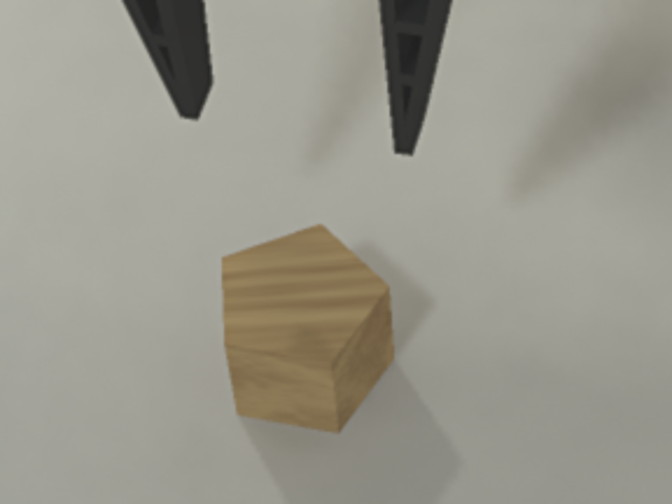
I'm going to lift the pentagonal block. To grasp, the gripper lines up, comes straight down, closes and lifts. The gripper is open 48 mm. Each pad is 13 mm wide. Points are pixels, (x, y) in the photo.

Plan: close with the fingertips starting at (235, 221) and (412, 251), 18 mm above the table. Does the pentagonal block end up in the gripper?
No
